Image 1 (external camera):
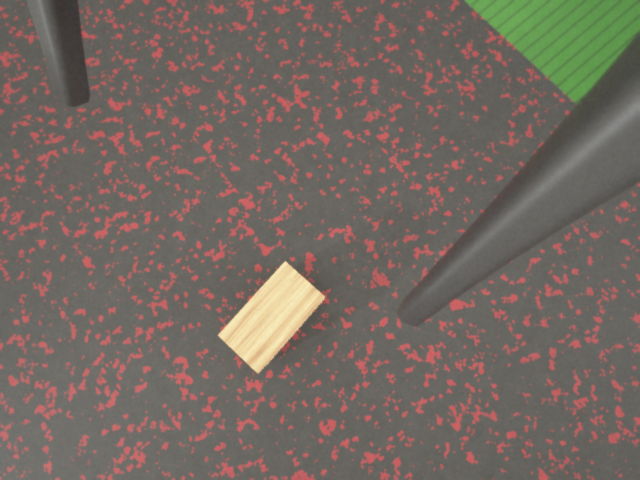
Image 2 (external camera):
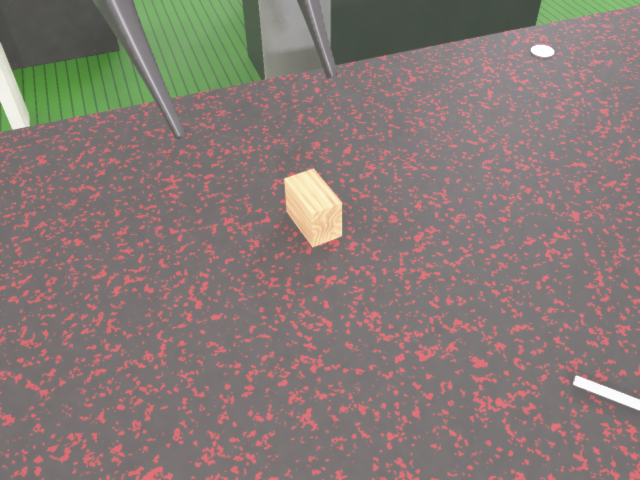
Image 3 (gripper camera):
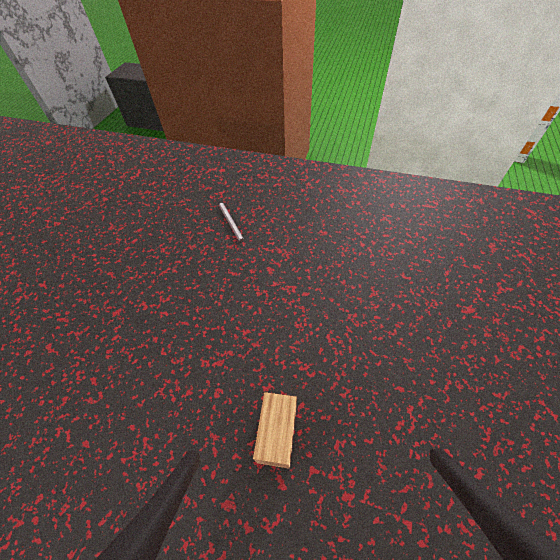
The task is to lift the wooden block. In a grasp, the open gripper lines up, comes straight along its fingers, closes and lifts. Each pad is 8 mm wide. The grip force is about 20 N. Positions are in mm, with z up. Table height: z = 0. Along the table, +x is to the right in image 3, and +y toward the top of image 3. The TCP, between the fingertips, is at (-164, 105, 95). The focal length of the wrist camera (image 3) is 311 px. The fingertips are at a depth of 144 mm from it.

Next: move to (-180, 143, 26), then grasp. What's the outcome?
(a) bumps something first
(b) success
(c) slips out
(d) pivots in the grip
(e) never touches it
b
